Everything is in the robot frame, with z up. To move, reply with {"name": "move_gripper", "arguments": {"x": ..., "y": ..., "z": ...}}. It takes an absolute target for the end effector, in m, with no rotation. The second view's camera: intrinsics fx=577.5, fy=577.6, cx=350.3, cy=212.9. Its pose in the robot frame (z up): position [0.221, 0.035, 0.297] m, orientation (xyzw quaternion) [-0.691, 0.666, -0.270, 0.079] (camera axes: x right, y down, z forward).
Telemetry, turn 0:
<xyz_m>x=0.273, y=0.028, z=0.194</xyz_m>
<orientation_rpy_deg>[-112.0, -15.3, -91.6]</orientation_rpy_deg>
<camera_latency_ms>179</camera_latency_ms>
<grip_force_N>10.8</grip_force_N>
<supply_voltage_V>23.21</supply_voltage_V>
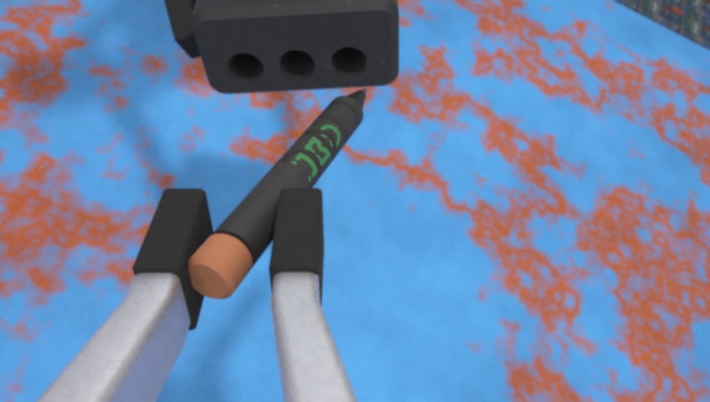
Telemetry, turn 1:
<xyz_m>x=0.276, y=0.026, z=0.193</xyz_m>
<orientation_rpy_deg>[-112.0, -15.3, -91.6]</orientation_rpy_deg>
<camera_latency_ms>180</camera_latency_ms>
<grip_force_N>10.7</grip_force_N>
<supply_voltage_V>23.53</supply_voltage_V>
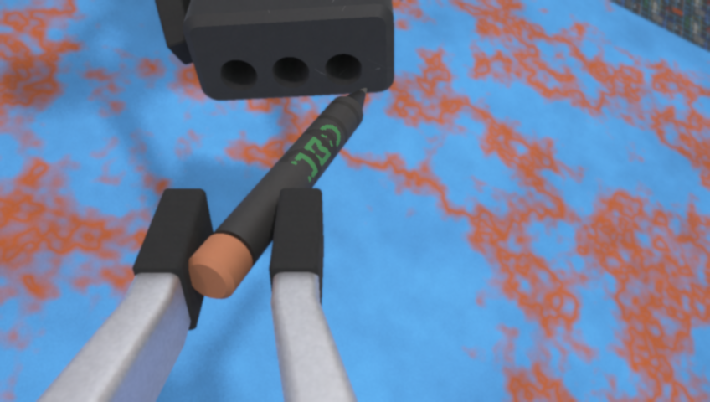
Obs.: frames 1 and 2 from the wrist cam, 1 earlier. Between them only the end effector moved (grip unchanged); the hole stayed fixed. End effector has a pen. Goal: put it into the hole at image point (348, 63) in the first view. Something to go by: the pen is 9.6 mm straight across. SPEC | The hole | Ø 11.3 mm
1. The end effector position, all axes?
x=0.276, y=0.026, z=0.193
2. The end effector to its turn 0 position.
{"name": "move_gripper", "arguments": {"x": 0.273, "y": 0.028, "z": 0.194}}
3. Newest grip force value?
10.7 N
